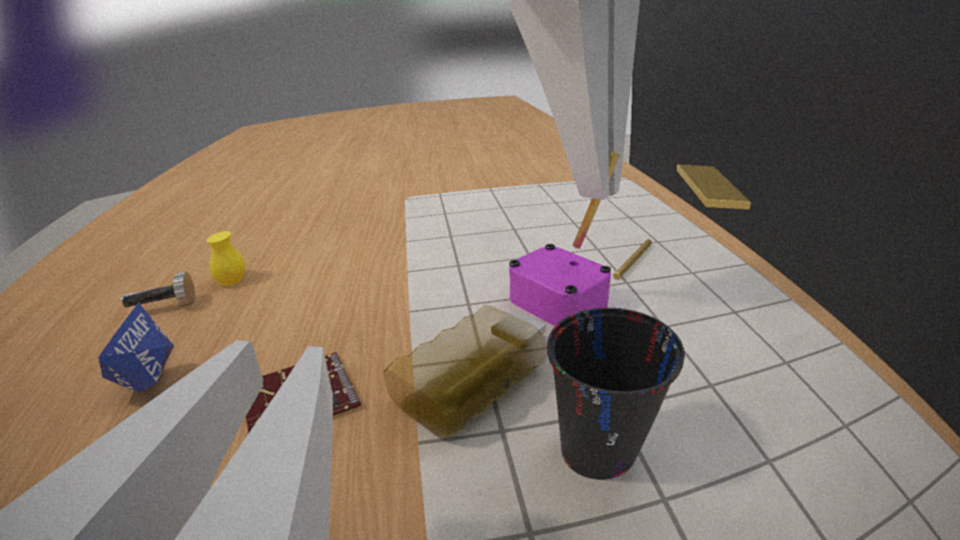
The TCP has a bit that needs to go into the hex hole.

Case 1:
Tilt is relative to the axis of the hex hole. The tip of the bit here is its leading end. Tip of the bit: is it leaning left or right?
Left.
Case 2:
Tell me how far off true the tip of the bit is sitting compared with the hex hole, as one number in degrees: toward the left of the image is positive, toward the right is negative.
16.6°
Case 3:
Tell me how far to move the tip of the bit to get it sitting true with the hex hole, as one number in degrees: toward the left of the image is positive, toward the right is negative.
-16.6°
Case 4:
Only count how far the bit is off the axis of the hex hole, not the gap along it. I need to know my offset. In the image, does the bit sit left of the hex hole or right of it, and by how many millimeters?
Right of it, 0.9 mm
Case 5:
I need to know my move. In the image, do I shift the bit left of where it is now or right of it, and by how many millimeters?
Left of it, 0.9 mm
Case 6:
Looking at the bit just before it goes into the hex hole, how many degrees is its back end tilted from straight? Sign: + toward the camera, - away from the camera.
+13.1°
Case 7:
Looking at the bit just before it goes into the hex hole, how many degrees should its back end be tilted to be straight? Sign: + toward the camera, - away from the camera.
-13.1°
